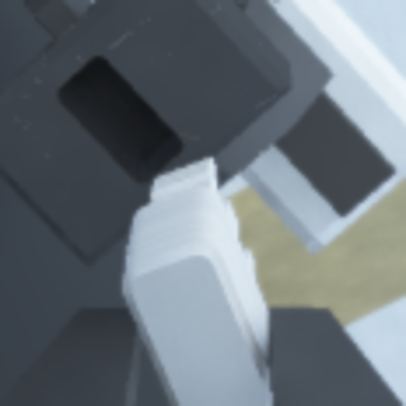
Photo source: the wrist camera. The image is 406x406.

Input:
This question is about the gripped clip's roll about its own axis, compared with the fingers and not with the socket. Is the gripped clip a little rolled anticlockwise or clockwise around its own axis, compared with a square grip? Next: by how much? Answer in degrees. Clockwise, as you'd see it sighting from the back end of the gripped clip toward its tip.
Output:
anticlockwise, 21.5 deg
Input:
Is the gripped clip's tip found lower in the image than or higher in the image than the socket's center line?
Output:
lower
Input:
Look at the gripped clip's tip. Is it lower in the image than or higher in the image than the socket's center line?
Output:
lower
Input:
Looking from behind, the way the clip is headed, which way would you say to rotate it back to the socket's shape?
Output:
Counterclockwise.
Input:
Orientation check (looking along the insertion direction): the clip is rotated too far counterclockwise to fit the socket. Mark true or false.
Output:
False
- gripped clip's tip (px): [204, 219]
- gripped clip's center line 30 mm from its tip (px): [201, 310]
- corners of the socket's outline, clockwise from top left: [52, 94], [99, 51], [187, 146], [140, 188]
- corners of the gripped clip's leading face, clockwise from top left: [153, 178], [211, 157], [253, 259], [196, 280]
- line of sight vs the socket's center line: 13.8 deg
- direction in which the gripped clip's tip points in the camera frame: [0.00, -0.20, 0.98]
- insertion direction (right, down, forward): [0.02, -0.16, 0.99]
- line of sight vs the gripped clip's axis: 19.1 deg
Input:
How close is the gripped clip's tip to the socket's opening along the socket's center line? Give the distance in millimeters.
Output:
Can't tell exactly when looking along the axis: probably 0 to 19 mm. A side view would settle it.
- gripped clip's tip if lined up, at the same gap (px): [115, 131]
